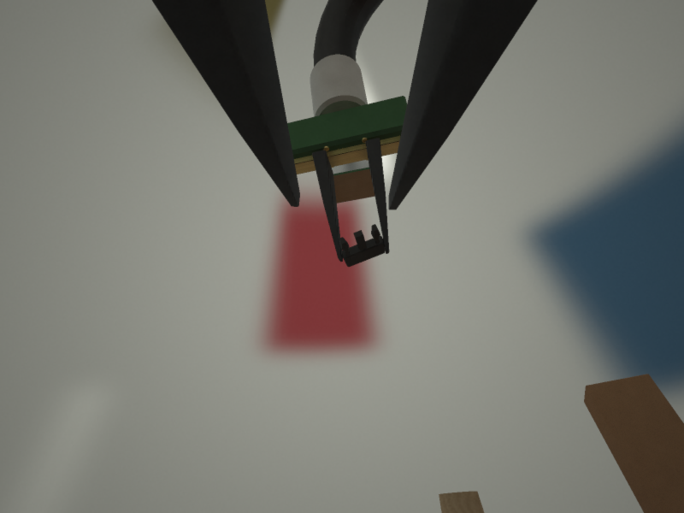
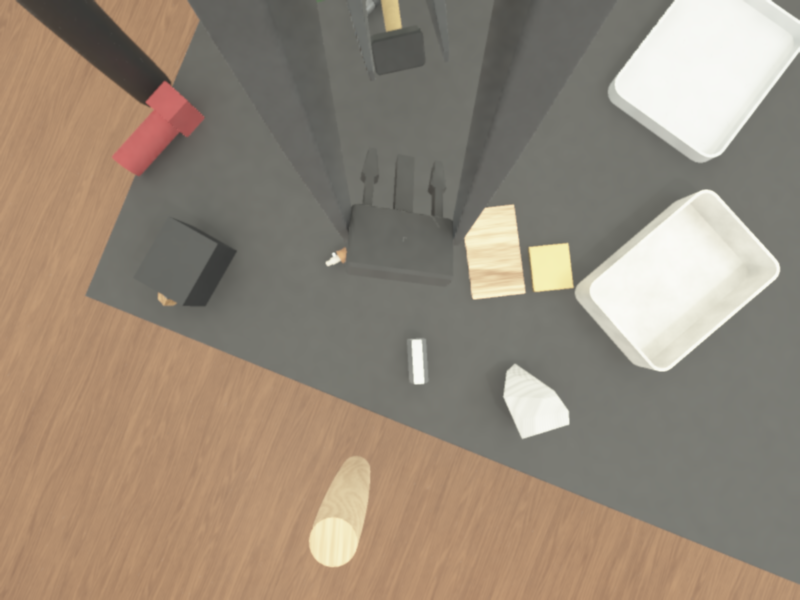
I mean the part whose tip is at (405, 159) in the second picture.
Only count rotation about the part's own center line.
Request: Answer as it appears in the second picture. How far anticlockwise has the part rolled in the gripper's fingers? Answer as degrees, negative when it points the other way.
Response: -12
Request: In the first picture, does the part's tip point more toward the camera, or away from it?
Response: Toward
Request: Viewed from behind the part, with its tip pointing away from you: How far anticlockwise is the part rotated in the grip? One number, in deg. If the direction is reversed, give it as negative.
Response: -12
